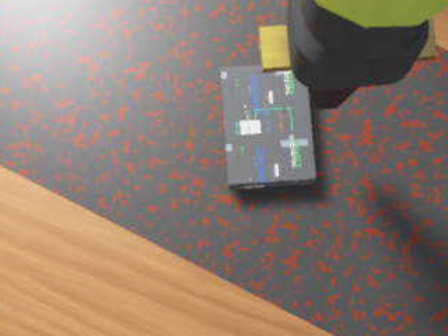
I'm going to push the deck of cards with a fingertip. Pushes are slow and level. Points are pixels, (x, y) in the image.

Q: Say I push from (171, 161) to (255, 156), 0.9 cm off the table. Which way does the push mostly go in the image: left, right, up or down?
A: right

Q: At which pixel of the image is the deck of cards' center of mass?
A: (267, 125)

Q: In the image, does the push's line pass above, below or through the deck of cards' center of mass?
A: Below it

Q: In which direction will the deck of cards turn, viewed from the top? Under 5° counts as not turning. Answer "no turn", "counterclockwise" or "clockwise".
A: counterclockwise
